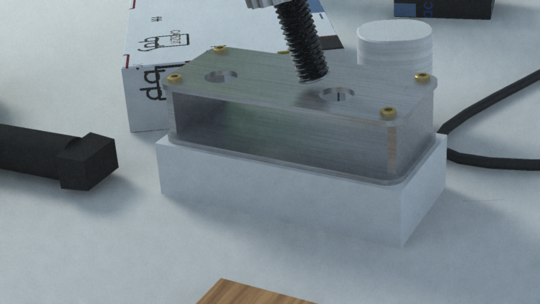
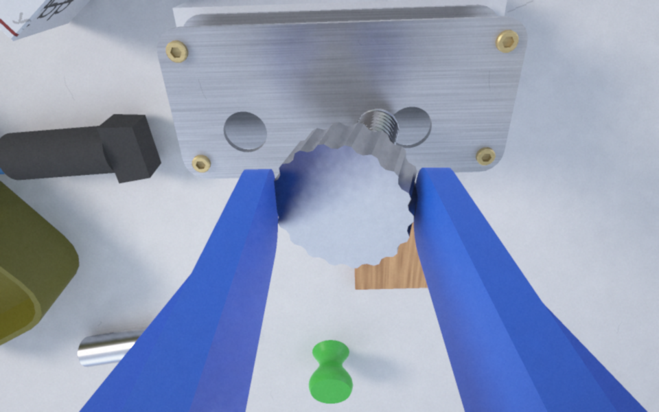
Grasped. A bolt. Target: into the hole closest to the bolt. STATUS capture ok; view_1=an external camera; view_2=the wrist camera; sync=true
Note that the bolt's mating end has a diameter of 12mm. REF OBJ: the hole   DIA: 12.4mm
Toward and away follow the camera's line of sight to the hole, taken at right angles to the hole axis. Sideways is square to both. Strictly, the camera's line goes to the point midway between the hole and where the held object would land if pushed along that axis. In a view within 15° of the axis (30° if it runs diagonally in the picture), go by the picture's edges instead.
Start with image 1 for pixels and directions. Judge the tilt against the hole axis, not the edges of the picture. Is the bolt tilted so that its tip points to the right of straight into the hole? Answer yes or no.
yes

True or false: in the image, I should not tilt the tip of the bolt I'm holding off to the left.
False

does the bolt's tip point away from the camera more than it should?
no

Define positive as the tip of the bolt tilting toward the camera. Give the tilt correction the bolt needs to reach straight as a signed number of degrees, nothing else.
-6.1

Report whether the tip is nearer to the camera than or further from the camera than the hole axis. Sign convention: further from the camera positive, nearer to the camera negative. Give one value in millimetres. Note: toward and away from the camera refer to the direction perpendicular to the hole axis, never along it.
6
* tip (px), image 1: [314, 78]
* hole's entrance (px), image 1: [336, 94]
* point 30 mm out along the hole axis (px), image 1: [334, 9]
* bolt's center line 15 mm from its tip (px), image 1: [301, 37]
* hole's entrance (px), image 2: [409, 127]
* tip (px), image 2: [378, 128]
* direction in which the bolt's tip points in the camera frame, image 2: [0.28, -0.54, 0.79]
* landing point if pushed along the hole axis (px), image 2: [377, 123]
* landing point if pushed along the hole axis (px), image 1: [314, 88]

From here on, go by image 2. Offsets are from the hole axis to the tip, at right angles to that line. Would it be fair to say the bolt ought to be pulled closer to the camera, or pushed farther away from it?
pushed

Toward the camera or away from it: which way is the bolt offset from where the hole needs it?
Toward
